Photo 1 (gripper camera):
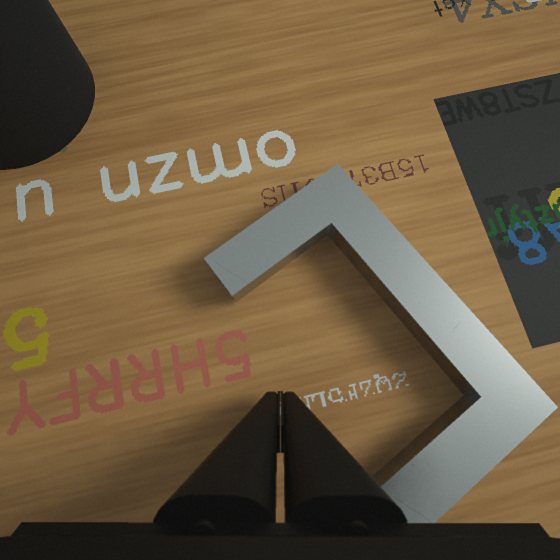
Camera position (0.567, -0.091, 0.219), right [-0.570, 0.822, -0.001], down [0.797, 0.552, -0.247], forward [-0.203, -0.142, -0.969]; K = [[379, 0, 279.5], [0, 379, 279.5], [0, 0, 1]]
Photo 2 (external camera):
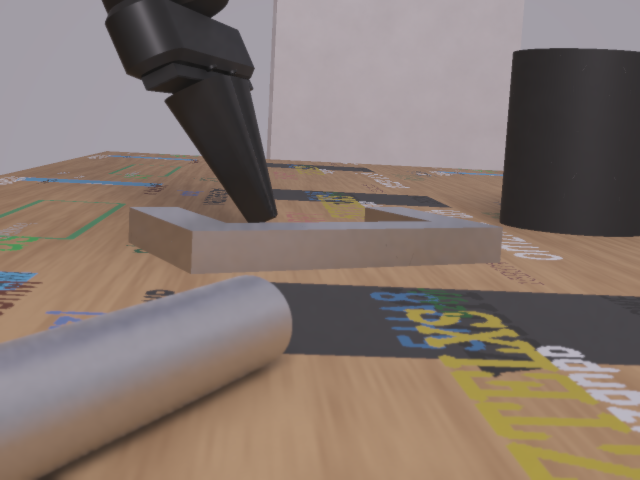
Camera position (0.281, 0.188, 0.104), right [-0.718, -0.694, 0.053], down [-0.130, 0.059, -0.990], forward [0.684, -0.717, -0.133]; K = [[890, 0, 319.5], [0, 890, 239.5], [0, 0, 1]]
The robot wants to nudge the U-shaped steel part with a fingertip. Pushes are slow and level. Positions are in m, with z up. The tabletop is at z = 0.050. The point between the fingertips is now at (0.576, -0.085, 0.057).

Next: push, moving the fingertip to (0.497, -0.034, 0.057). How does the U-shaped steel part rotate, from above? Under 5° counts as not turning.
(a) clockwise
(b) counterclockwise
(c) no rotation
b

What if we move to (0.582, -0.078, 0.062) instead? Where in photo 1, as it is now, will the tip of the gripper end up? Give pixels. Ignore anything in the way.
(286, 427)

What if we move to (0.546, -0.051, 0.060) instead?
(391, 389)
